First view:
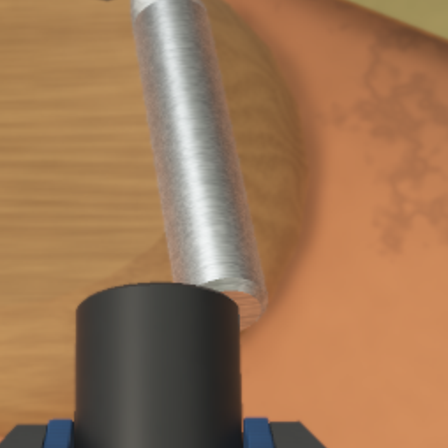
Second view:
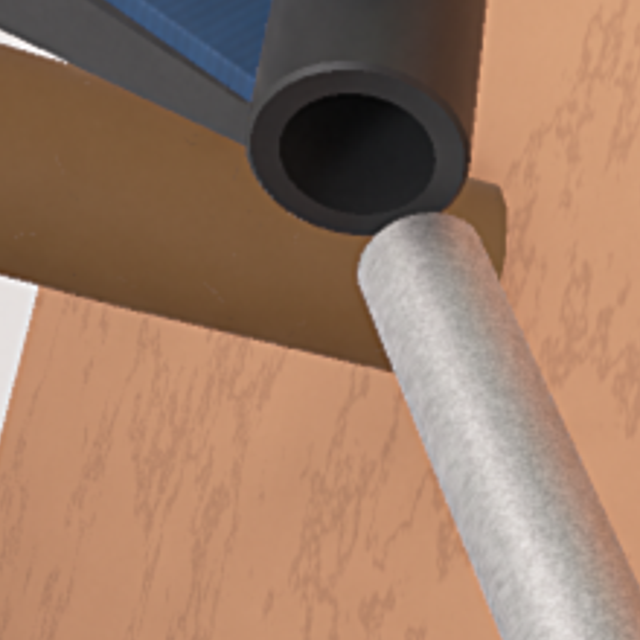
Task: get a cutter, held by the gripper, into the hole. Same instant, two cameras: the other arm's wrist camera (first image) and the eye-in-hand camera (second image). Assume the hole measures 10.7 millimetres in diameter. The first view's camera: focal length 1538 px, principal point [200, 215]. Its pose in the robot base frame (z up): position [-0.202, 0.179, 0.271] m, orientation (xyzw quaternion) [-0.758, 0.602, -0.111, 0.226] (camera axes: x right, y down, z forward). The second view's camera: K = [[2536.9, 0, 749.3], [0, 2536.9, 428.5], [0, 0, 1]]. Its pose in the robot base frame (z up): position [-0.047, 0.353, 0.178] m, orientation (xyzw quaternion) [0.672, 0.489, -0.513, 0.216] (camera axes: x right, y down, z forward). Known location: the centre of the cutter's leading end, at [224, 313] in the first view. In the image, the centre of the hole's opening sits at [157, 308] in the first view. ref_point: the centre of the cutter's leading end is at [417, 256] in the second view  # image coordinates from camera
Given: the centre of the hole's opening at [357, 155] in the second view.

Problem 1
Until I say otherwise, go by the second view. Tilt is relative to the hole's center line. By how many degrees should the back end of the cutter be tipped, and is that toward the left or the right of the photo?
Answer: 19°, toward the left.
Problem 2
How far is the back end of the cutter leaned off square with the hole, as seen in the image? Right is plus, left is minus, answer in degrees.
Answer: 19°
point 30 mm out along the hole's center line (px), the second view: [309, 470]
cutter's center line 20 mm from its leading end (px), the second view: [498, 444]
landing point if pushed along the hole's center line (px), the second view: [419, 243]
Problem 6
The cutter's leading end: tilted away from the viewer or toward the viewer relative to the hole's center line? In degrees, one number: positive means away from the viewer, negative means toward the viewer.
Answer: 5
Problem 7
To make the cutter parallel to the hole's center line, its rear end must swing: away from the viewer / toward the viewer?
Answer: away
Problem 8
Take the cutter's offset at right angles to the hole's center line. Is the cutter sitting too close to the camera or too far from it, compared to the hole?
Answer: Too far
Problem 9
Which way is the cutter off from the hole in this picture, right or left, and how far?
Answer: Right, 5.0 mm
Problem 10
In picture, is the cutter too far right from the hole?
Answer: Yes
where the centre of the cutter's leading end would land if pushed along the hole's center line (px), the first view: [225, 326]
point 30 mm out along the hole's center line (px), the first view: [155, 30]
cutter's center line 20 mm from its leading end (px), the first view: [197, 166]
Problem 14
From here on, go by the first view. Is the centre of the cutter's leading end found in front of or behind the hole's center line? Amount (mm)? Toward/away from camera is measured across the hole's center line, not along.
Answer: behind, 5.9 mm
